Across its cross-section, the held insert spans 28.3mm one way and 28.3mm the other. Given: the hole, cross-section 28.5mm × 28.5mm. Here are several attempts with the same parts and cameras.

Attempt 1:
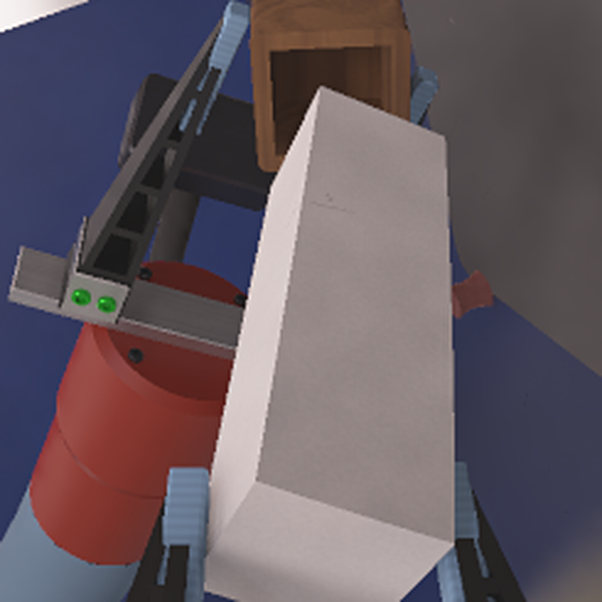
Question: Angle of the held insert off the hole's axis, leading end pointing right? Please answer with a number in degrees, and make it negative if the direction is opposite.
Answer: 7.1
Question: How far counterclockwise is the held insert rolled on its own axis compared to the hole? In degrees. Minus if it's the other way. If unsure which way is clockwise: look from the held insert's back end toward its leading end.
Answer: -24.3
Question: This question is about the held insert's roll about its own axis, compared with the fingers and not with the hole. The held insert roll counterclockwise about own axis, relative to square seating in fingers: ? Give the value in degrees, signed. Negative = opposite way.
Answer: -22.4
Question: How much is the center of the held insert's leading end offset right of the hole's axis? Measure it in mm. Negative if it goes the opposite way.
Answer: 4
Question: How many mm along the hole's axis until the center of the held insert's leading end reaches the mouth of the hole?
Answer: 29 mm

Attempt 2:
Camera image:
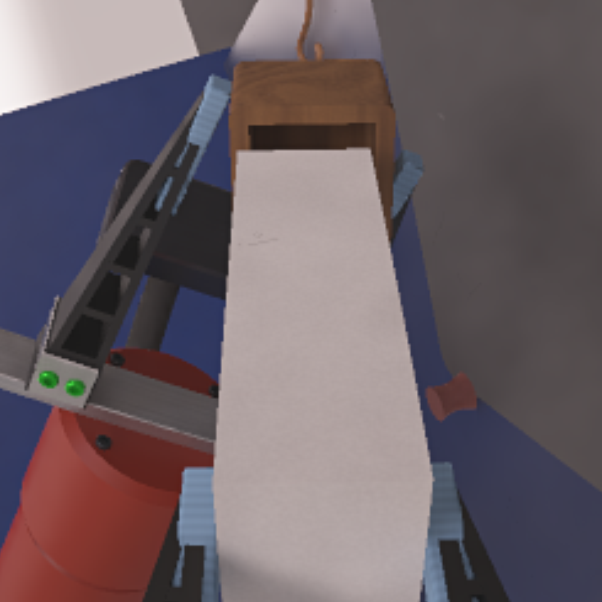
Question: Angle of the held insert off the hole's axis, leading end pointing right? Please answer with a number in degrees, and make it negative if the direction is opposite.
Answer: 0.0
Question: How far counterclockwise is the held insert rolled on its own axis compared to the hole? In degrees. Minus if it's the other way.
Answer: 0.0
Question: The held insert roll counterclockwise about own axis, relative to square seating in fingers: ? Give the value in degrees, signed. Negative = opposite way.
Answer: 0.0
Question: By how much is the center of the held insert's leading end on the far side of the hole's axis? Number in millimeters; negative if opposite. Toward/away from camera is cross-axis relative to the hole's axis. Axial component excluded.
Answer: 1
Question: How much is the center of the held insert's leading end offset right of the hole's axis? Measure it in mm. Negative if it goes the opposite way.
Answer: -2
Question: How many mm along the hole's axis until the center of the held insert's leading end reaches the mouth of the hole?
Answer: 12 mm
